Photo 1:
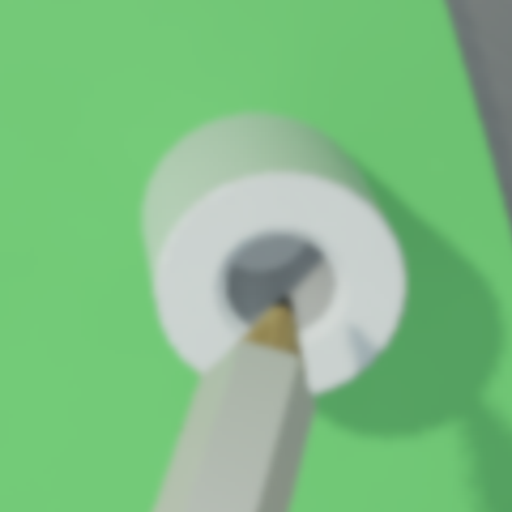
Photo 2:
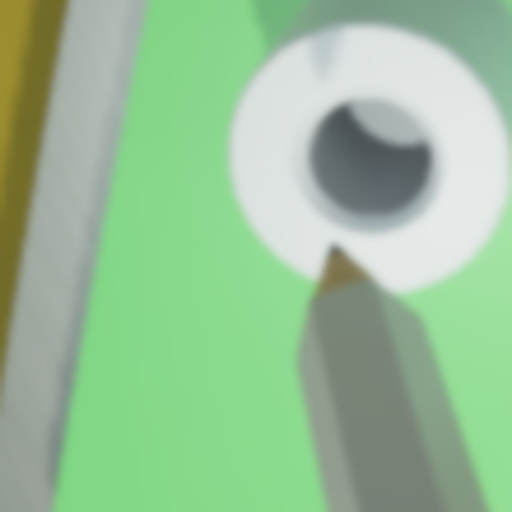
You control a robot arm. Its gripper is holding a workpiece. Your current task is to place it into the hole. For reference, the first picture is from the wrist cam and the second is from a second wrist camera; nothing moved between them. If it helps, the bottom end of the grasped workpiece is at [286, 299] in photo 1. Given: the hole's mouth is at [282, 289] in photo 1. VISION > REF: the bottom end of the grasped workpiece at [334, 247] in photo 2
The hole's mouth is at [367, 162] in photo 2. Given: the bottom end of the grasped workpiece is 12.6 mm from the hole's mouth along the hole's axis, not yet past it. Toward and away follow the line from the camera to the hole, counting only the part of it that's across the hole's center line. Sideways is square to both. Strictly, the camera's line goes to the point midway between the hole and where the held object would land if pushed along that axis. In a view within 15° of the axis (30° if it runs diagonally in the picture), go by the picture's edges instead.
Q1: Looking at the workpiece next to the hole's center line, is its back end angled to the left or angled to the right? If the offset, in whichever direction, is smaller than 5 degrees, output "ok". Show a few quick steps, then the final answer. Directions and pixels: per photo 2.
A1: Leading end at [334, 247]
30 mm back along its center line: [376, 403]
If it were straight, that would be at [264, 395]
The difference has a component of 104.5 px to the right
At about 13.51 px/mm, that's 104.5 / 13.51 = 7.7 mm
Its back end leans asin(7.7 / 30) = 15° that way, so its leading end points to the left
Answer: Right

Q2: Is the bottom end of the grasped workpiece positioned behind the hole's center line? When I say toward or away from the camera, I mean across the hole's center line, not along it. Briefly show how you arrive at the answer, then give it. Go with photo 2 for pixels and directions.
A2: Photo 2: leading end at [334, 247], hole at [367, 162]
Photo 1: leading end at [286, 299], hole at [282, 289]
Let g be the gap along the axis, d the offset away from photo 2's camera, and s the offset to the right in photo 2
s ≈ 0.7 mm
In photo 2 it looks 7.9 mm out along the axis: 0.36 g + 0.93 d = 7.9
In photo 1 it looks 1.1 mm out along the axis: 0.36 g - 0.91 d - 0.2 s = 1.1
Solving: g = 12.6 mm, d = 3.6 mm
Answer: Yes
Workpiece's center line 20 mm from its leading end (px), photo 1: [257, 396]
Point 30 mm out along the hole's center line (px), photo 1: [319, 399]
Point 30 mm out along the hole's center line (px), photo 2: [306, 287]
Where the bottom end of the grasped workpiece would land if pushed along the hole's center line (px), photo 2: [358, 198]
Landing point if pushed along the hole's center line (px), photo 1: [272, 259]

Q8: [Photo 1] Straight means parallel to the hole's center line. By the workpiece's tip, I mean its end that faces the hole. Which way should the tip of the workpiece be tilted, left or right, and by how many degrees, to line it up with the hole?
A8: Left, 16 degrees

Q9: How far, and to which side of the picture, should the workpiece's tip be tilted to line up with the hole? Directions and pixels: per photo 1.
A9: 16° to the left
